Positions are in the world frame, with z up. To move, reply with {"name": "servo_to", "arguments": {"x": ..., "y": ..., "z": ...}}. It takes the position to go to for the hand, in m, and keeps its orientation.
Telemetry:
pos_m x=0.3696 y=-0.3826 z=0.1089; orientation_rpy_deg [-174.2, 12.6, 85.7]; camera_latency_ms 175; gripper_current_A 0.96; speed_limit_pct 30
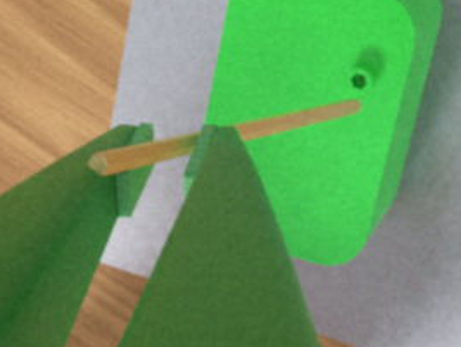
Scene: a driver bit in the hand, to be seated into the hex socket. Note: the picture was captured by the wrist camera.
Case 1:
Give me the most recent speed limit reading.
30%
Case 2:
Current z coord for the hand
0.1089
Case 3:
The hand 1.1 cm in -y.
{"name": "servo_to", "arguments": {"x": 0.3696, "y": -0.3936, "z": 0.1089}}
